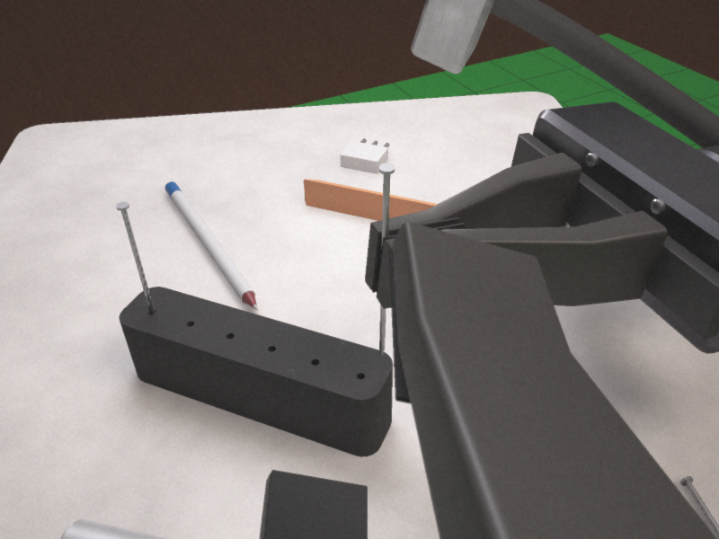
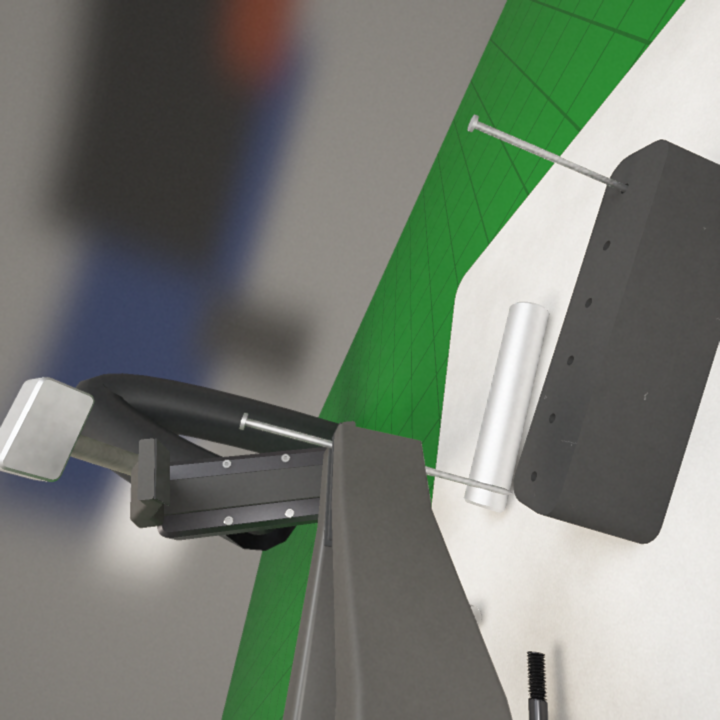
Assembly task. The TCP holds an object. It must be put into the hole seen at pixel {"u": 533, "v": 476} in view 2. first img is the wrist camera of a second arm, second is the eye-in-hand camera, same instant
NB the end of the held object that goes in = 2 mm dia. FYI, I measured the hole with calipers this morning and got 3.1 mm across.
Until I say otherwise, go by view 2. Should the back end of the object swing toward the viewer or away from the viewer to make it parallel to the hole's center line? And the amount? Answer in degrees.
Toward, 2 degrees

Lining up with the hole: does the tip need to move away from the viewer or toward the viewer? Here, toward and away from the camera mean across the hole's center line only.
Away

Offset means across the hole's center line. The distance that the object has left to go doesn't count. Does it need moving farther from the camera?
Yes.

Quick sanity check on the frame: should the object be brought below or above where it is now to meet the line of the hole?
Above

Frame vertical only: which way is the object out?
Toward the bottom

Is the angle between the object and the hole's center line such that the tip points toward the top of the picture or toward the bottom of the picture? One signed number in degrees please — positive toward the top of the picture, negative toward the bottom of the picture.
1

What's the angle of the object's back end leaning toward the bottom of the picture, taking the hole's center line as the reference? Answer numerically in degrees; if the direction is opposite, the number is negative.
1
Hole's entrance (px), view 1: (360,376)
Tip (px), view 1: (381,354)
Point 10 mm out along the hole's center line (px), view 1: (360,356)
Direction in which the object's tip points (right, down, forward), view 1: [0.00, 0.75, 0.66]
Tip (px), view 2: (513,494)
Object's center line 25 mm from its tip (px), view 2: (431,471)
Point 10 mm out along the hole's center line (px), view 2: (504,467)
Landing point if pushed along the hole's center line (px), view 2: (537,501)
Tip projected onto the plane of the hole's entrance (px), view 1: (381,369)
